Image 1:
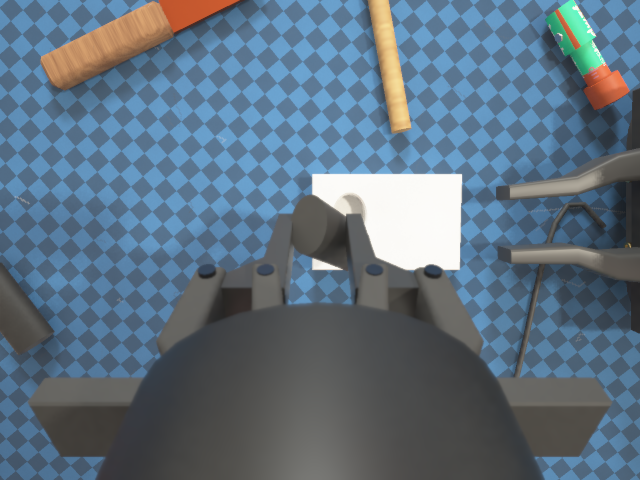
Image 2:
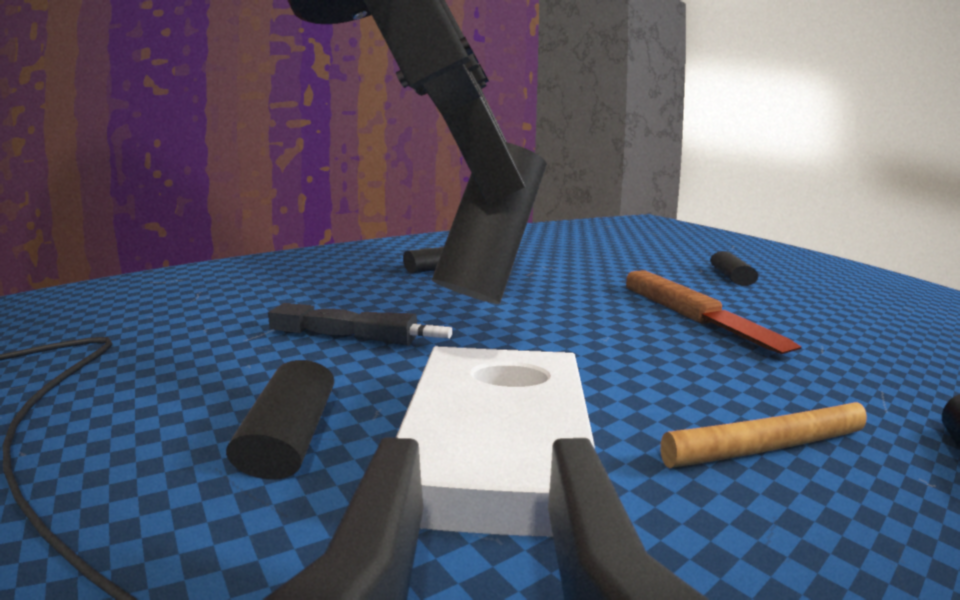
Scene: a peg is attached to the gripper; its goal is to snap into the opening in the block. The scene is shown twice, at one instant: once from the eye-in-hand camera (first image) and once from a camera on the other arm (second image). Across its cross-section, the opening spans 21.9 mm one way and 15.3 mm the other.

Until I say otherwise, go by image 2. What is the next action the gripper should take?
Swing the peg's rear end 17° left and 26° to the near side, pivoting on its tip. Move the peg 13.4 mm right. Then slide it straight in.

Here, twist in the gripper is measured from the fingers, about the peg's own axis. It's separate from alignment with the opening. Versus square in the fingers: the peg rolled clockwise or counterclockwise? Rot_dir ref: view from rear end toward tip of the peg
Clockwise
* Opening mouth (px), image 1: (349, 217)
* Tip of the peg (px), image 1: (356, 249)
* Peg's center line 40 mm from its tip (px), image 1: (313, 226)
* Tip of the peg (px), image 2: (465, 291)
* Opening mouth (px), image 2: (510, 373)
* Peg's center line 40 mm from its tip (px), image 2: (510, 164)
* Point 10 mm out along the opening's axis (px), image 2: (512, 342)
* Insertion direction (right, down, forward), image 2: [-0.02, 0.95, 0.30]
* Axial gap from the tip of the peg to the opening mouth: 24.6 mm
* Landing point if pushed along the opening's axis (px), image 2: (464, 372)
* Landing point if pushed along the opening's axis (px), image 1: (351, 244)

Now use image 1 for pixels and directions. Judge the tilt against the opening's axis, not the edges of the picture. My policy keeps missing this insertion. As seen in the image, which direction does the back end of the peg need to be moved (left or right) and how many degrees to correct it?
Right, 26 degrees

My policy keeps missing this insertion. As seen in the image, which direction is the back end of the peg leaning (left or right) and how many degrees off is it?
Left, 26 degrees
